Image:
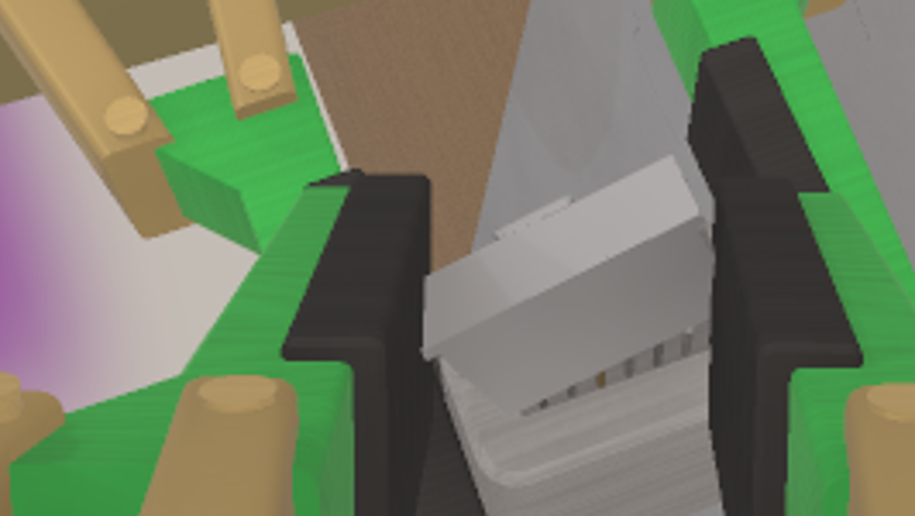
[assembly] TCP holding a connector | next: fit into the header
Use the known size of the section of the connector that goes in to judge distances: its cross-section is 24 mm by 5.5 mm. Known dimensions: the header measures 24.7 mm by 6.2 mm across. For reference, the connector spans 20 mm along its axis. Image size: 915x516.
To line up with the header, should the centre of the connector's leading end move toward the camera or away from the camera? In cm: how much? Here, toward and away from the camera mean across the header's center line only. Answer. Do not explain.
0.2 cm away
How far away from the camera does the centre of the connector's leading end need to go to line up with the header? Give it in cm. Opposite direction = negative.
0.2
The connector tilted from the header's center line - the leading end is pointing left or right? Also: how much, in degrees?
17° right
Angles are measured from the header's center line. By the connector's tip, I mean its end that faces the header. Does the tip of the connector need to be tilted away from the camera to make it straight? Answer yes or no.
no
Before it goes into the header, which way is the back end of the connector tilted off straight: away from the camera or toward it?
The back end is tilted 2° toward the camera.
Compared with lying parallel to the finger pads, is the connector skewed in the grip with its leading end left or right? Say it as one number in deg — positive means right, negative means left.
17
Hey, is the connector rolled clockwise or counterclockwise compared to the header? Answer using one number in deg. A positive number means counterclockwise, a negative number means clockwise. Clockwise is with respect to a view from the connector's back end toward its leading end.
0
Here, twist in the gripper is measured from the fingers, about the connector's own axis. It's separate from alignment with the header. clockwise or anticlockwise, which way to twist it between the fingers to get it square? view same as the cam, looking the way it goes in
clockwise
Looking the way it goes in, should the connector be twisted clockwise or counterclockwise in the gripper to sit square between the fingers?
It should be twisted clockwise in the gripper.
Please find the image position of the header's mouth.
[631, 344]
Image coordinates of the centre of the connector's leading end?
[613, 335]
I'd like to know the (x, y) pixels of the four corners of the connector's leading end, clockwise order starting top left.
[486, 367], [720, 252], [744, 303], [505, 419]
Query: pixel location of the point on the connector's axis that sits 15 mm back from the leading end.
[564, 276]
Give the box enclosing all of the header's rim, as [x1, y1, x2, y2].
[498, 273, 763, 418]
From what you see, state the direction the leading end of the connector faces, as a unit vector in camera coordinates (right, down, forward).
[0.31, 0.46, 0.83]
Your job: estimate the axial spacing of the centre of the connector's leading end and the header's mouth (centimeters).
0.8
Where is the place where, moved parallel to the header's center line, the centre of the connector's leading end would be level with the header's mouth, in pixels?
[611, 365]
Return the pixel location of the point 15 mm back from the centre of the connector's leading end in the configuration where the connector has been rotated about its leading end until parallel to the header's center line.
[617, 271]
